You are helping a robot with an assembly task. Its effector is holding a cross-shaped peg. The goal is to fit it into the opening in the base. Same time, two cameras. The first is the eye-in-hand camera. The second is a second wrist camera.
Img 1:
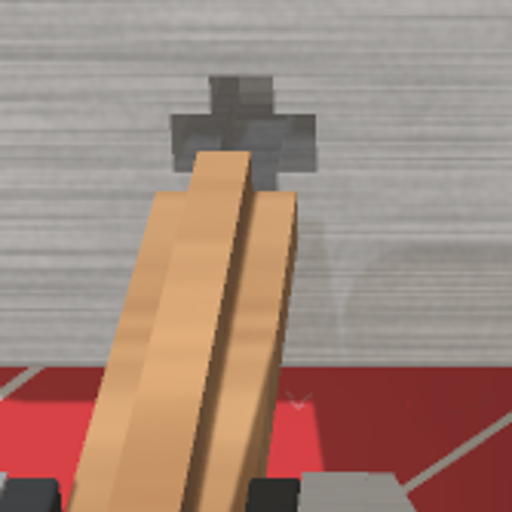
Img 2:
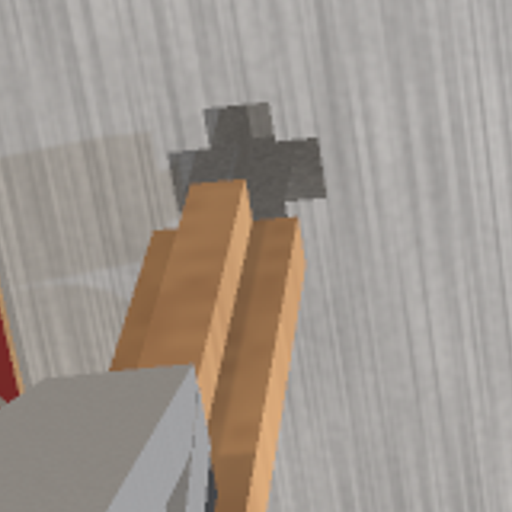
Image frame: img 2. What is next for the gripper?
It's lined up and straight, so slide it straight in.
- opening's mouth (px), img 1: (244, 143)
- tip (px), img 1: (228, 213)
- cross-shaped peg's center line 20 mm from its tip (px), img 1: (194, 374)
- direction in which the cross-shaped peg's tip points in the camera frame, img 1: [0.00, -0.44, 0.90]
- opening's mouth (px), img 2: (247, 175)
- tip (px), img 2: (230, 245)
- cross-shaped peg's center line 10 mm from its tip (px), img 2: (211, 322)
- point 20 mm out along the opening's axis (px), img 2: (215, 316)
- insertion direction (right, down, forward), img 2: [0.00, -0.44, 0.90]
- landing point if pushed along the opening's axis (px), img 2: (246, 174)
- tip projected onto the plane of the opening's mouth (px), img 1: (243, 143)

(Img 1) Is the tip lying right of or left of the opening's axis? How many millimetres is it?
0.1 mm left
